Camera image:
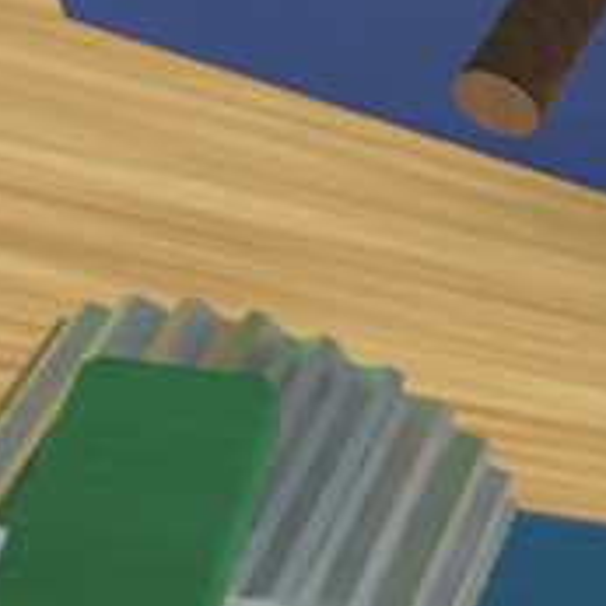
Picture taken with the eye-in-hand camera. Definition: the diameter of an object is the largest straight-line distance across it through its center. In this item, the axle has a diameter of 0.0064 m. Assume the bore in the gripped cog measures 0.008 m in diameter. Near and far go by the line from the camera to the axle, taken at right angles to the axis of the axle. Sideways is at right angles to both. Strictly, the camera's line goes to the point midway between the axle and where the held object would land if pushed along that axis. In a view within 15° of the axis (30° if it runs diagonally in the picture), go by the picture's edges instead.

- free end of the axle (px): (496, 104)
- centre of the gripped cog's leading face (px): (286, 433)
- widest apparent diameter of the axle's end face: 95 px
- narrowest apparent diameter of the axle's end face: 52 px
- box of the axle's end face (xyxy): [452, 71, 539, 136]
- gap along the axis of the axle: 0.0266 m
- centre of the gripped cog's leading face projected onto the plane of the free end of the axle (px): (500, 95)
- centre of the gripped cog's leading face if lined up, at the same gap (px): (283, 441)
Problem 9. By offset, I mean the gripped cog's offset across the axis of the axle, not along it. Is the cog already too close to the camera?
Yes
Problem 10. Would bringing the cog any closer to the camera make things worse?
Yes
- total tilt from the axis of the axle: 4°
